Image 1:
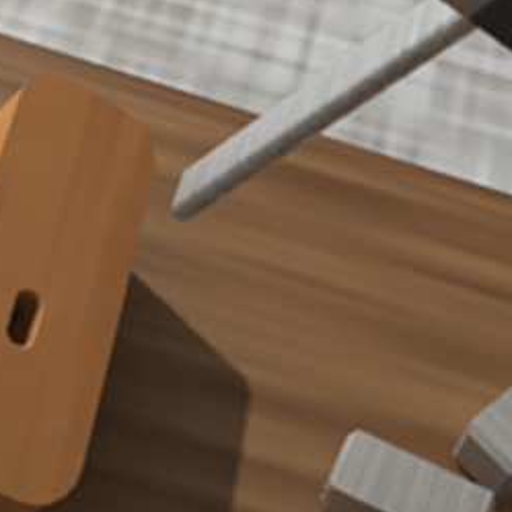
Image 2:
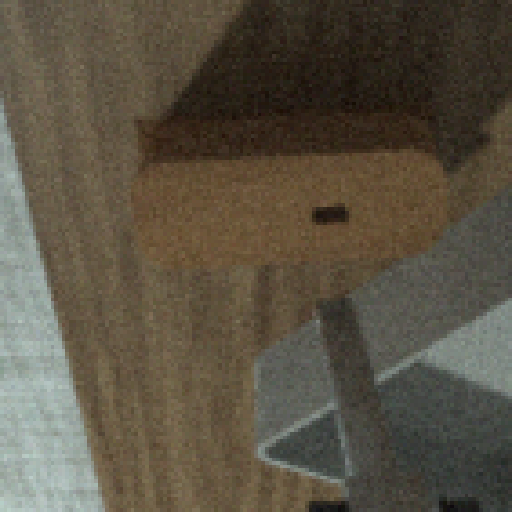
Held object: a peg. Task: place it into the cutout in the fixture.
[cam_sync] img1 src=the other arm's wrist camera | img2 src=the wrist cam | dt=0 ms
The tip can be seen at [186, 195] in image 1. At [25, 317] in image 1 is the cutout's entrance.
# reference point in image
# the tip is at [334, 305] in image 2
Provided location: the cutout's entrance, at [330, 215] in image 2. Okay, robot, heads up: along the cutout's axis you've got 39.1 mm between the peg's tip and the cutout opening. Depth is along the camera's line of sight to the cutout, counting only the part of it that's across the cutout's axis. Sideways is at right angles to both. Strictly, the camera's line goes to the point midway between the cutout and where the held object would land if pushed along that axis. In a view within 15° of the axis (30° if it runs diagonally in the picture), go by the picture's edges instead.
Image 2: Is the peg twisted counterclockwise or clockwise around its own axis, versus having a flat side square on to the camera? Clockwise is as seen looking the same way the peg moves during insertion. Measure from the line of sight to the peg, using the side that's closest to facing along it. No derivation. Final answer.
Clockwise
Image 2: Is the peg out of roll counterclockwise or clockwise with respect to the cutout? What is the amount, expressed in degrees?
Clockwise, 3 deg
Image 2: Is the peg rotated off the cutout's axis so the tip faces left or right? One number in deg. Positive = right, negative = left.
-5
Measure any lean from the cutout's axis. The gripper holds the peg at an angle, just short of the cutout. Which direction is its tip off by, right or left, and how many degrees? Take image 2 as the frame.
Left, 5 degrees
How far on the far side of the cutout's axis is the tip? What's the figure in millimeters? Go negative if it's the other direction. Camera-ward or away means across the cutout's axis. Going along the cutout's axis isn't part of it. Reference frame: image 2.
-0.4
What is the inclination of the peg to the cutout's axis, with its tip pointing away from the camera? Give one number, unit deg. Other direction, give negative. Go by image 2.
-1
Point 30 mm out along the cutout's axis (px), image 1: [142, 228]
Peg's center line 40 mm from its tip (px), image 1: [401, 48]
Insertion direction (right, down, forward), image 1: [-0.55, 0.48, 0.68]
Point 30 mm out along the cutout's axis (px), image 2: [335, 282]
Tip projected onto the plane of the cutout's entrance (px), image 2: [327, 213]
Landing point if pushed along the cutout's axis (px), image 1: [28, 315]
